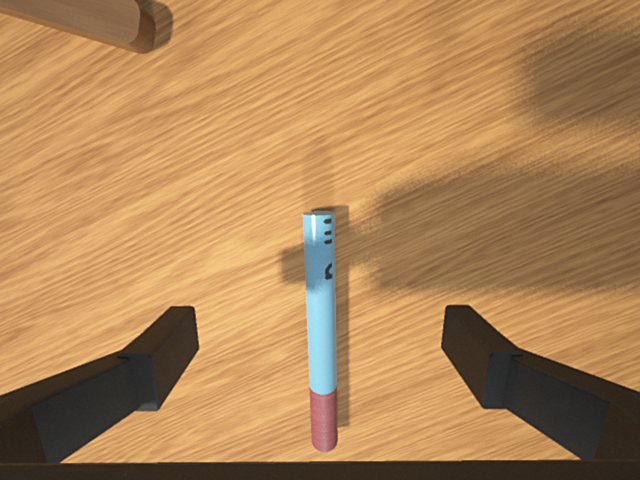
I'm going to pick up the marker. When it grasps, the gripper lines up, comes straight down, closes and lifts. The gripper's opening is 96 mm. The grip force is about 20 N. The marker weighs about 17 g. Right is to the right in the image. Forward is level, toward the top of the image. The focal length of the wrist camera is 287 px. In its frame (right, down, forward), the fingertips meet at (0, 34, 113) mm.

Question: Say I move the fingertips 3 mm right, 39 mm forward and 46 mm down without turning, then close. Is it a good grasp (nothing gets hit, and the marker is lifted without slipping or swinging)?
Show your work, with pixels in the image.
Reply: Open fingertips: (231, 213) and (417, 212)
Their height above the table: 3 mm
Way in: clear.
The fingers overlap it by 13 mm from their tips.
Width at the pads: 15 mm
Once gripped, the pads press on it head-on.
Weight: about 17 g
Center of mass: (321, 338), 67 mm horizontally from the middle of where it's gripped
The pads can hold that.
Answer: Yes.

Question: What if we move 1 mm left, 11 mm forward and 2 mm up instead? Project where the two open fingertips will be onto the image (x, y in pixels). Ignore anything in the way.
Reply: (189, 303) and (443, 302)

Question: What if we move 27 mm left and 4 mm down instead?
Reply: (134, 322) and (371, 321)

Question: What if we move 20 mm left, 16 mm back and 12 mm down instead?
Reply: (168, 345) and (383, 344)
